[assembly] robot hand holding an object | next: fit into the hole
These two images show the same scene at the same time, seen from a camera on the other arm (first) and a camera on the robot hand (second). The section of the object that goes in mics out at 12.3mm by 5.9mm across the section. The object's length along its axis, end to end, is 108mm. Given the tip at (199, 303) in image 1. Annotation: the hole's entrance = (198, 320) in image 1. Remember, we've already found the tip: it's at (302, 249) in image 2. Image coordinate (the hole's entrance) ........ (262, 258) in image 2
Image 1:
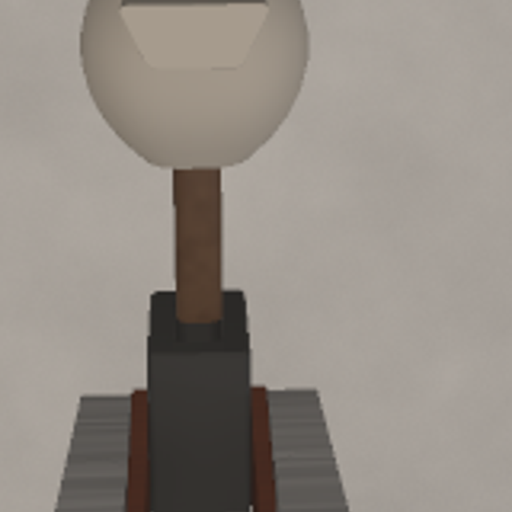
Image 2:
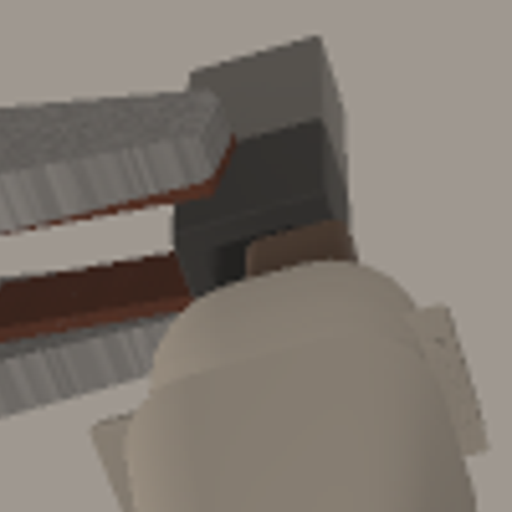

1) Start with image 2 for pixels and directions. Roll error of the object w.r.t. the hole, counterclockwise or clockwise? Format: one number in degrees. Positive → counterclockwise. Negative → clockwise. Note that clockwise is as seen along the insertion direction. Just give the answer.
-0.1

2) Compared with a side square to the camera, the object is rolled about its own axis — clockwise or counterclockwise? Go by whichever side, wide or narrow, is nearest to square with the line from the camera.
counterclockwise

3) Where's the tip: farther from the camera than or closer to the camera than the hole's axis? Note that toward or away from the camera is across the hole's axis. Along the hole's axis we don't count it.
closer

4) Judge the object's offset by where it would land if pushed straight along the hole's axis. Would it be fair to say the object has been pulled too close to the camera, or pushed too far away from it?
pulled
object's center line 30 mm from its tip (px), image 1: (195, 77)
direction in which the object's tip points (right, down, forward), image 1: [0.00, 0.97, 0.25]
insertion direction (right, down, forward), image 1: [0.00, 0.97, 0.25]
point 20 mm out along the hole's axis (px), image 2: (259, 343)
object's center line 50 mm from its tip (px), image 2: (303, 486)
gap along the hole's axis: 0.0 cm
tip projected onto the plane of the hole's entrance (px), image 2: (302, 249)
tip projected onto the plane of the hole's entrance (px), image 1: (199, 304)
